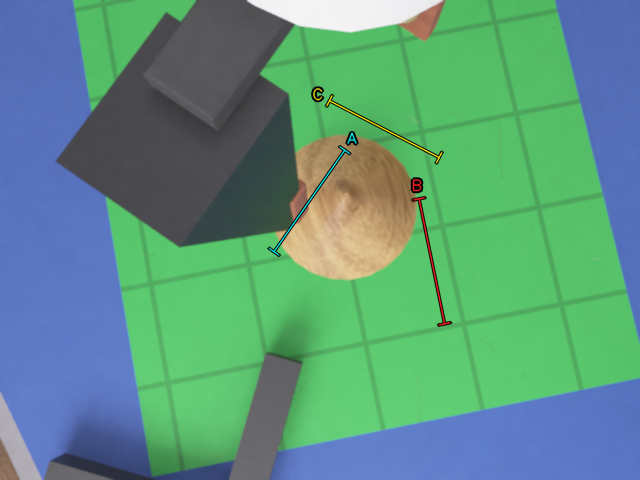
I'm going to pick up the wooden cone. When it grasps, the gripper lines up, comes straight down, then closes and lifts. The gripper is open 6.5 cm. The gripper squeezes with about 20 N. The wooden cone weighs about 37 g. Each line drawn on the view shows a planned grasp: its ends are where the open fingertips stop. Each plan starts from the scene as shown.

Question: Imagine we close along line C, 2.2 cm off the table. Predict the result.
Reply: The fingers miss it, and close on air.

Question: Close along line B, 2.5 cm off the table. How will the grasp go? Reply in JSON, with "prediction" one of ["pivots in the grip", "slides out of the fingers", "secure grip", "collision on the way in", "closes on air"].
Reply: {"prediction": "closes on air"}
